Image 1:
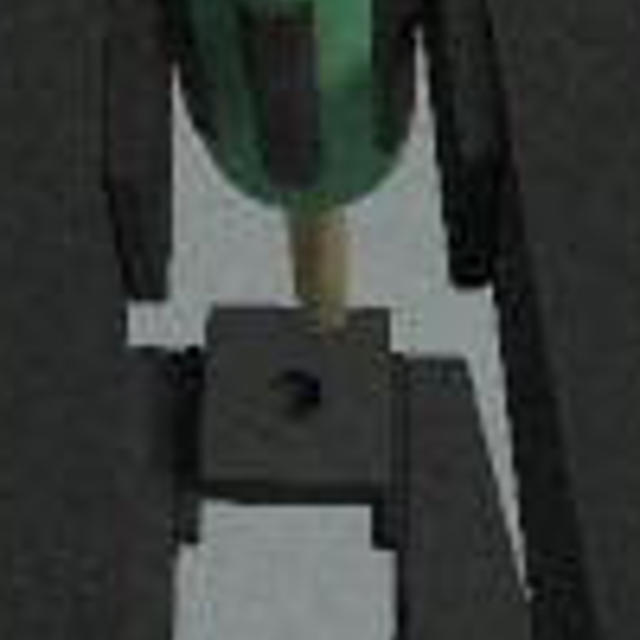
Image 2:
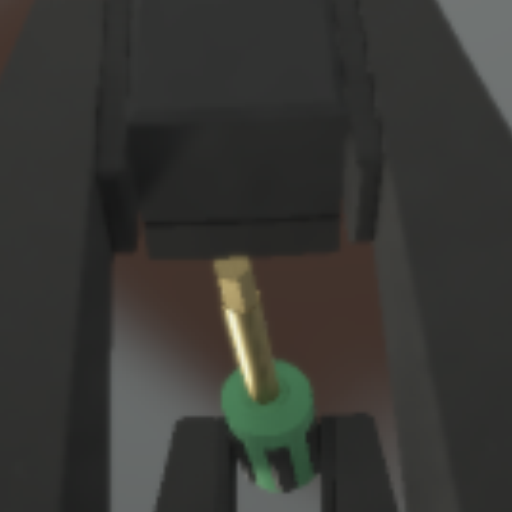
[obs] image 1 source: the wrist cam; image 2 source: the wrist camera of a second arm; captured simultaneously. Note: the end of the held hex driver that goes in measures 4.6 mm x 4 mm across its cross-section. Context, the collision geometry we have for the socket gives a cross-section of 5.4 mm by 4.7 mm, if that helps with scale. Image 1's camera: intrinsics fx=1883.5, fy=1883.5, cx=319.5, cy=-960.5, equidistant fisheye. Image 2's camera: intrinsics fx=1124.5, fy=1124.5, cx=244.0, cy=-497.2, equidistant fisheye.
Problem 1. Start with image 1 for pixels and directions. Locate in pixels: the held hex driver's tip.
(324, 308)
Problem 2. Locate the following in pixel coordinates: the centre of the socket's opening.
(296, 393)
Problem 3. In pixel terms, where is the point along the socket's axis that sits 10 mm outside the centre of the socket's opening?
(300, 376)
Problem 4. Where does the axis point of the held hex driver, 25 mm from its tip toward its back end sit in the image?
(316, 226)
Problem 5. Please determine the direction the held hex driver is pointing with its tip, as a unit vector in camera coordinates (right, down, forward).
[0.02, 0.81, 0.59]
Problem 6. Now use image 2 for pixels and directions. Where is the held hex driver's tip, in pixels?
(232, 265)
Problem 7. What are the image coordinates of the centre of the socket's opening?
(240, 181)
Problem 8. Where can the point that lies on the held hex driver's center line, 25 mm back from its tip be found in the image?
(251, 341)
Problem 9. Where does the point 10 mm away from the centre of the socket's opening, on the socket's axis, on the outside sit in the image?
(242, 231)
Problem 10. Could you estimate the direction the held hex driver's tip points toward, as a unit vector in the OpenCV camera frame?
[-0.09, -0.91, -0.41]
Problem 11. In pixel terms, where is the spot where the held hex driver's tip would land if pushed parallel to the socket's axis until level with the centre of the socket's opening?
(225, 152)
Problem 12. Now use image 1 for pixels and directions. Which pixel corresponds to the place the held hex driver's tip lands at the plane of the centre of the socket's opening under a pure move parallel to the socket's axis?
(311, 357)
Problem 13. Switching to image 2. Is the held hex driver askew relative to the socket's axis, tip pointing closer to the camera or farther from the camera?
closer
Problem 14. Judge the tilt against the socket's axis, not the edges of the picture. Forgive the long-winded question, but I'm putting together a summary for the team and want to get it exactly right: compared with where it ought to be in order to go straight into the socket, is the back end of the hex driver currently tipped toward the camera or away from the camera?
Away
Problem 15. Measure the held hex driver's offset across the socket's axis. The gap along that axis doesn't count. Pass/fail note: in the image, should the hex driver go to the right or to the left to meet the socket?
To the right
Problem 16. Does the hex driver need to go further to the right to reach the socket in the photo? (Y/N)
Y
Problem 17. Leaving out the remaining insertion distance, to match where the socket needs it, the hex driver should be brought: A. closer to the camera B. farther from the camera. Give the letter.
A
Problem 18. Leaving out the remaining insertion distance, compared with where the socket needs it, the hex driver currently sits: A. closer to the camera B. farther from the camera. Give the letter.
B
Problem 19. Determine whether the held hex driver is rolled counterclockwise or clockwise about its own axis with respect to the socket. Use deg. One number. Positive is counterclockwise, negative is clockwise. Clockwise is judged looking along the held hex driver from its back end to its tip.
-12.2
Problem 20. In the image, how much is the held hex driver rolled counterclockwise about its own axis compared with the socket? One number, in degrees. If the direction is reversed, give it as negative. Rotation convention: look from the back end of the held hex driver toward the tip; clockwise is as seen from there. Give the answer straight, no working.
-12.2
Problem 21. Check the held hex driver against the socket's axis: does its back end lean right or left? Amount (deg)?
4.2° right
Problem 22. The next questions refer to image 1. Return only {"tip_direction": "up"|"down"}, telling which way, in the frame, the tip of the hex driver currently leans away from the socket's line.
{"tip_direction": "down"}
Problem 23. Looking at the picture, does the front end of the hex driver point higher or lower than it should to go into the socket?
lower
